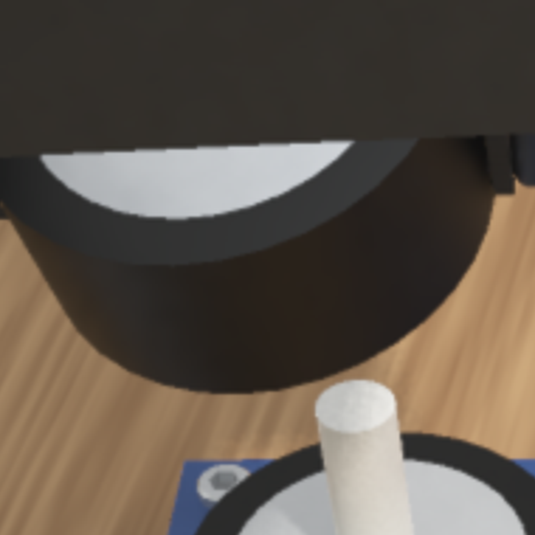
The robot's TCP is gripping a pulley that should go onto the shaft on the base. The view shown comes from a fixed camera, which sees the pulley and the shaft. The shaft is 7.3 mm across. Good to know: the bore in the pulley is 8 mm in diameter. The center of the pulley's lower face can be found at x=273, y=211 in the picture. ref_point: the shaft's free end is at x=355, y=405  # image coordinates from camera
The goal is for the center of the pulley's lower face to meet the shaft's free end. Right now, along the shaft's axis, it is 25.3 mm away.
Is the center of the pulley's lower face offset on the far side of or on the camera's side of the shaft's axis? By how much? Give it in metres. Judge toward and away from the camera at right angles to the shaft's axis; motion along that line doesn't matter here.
camera's side, 0.0034 m

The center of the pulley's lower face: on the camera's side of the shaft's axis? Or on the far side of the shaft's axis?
camera's side

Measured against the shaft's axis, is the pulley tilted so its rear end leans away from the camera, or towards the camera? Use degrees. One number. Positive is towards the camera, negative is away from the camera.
13

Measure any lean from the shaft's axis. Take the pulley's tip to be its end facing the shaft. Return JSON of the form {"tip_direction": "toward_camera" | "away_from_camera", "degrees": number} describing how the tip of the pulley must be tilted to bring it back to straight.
{"tip_direction": "toward_camera", "degrees": 13}

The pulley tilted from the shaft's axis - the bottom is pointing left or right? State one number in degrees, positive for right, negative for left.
9

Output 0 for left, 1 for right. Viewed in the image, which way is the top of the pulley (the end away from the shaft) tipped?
0

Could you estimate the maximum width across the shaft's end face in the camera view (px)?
80 px

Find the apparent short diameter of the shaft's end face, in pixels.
51 px

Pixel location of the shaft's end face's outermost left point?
x=315, y=411

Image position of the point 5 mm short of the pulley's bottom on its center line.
x=256, y=172

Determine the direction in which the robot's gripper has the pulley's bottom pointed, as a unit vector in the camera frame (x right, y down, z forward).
[0.08, 0.48, 0.87]

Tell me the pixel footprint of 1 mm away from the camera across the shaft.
7.1

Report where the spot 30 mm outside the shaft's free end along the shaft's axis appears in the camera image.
x=314, y=134

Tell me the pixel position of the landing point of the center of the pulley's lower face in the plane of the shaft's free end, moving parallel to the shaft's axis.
x=311, y=436

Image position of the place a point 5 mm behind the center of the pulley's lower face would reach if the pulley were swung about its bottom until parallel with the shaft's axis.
x=264, y=161
